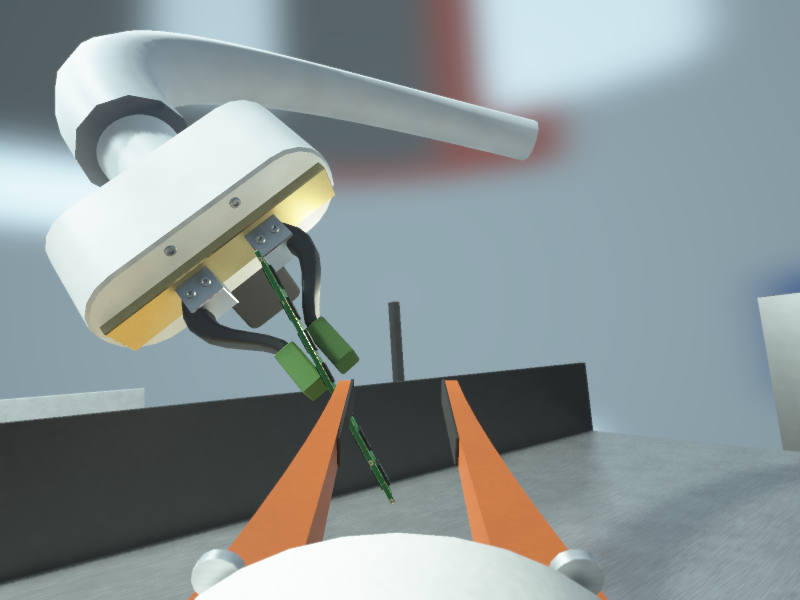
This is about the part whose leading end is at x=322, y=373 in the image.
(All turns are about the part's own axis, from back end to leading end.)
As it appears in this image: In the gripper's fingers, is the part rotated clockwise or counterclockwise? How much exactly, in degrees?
12° clockwise
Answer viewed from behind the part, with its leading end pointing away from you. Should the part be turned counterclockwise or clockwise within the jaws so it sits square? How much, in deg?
12° clockwise
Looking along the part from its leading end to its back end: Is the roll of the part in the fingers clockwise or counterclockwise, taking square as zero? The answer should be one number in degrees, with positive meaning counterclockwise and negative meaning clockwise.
-12
